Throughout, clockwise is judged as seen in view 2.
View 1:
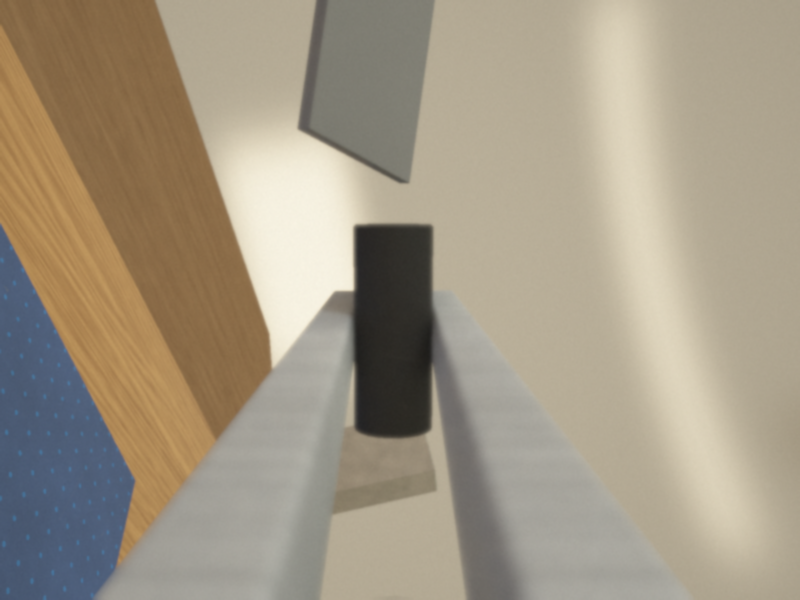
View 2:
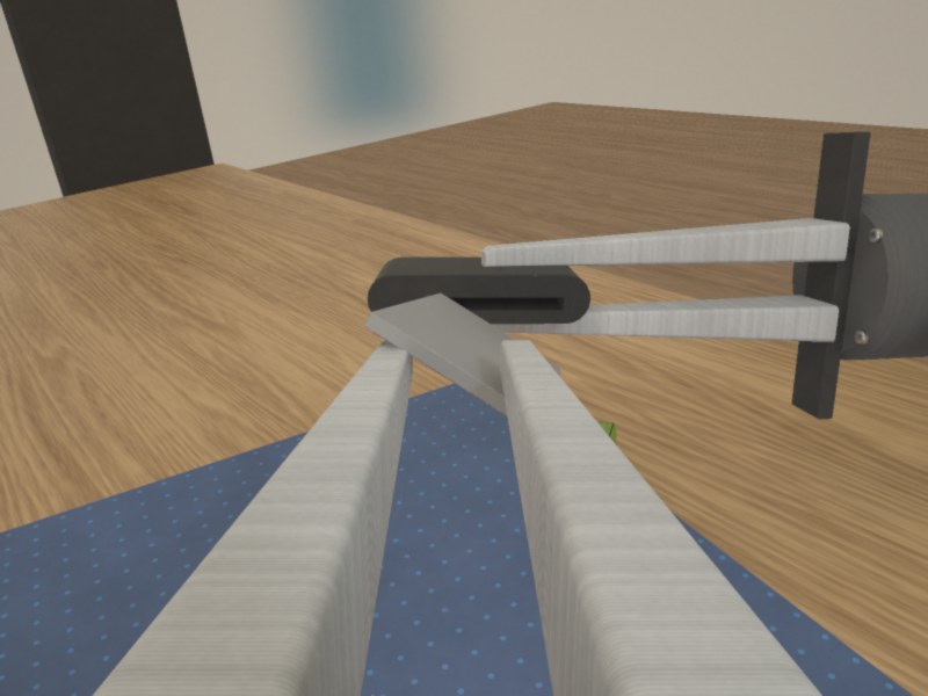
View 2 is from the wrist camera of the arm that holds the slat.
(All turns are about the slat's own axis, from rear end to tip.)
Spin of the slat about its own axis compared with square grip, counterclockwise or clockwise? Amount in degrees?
clockwise, 31°
